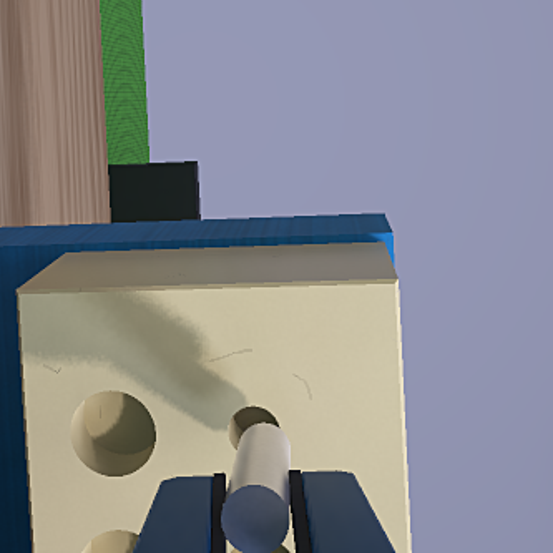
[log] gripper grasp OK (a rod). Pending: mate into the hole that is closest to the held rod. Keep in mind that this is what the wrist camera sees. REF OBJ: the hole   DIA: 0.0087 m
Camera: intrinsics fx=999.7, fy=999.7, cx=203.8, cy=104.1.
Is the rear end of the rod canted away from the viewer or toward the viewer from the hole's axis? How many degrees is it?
9 degrees toward

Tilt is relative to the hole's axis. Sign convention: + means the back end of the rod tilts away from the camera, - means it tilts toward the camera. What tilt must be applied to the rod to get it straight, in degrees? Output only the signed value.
+9

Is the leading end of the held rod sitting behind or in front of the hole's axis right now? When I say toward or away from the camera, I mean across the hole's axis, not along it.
in front

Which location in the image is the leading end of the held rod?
[264, 450]

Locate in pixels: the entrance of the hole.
[254, 432]

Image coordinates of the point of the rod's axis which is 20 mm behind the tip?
[259, 484]

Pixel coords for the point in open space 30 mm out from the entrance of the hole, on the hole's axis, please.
[240, 512]

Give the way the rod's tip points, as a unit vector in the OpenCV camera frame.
[0.09, 0.11, 0.99]

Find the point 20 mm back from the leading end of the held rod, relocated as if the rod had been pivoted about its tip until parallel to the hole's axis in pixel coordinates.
[256, 506]

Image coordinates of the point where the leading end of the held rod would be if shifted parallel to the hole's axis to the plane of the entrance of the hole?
[267, 426]

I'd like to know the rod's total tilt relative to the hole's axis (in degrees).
9
